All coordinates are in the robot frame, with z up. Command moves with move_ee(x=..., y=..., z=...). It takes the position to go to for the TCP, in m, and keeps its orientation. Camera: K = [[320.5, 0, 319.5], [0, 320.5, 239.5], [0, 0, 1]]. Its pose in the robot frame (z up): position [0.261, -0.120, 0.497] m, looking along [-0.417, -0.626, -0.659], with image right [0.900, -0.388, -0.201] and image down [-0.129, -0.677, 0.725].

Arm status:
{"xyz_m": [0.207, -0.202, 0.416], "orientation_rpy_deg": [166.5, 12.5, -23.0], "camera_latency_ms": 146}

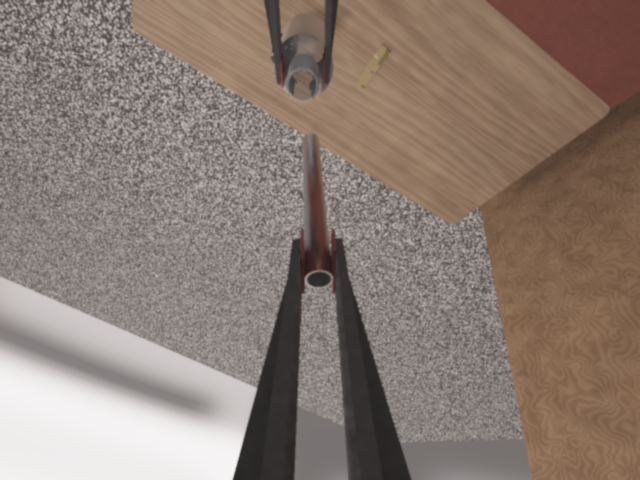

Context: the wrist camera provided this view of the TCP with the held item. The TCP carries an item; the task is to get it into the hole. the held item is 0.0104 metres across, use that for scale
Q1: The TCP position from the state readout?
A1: [0.207, -0.202, 0.416]
